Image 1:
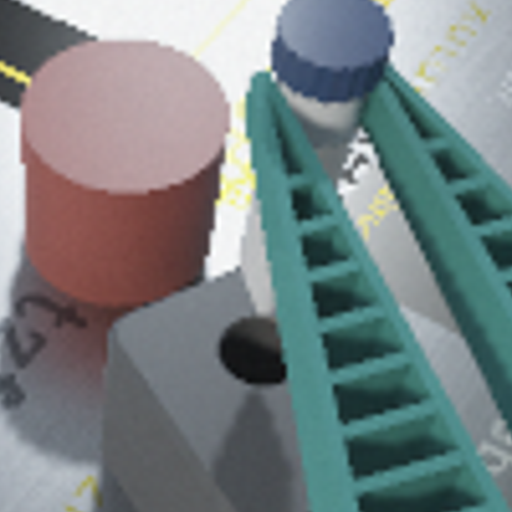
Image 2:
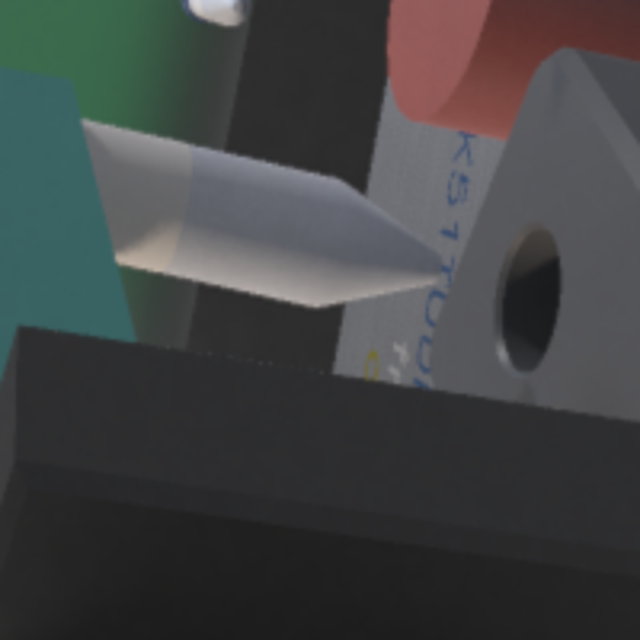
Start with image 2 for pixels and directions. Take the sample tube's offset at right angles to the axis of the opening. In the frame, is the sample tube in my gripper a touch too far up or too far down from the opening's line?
up

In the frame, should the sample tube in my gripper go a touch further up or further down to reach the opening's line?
down

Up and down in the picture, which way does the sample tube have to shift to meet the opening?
Down

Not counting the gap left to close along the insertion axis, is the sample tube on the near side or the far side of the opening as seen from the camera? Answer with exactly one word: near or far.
far

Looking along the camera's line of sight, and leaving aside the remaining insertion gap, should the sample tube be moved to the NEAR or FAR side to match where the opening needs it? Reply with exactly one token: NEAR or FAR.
NEAR

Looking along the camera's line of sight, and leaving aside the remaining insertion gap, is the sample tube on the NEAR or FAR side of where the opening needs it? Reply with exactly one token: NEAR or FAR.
FAR
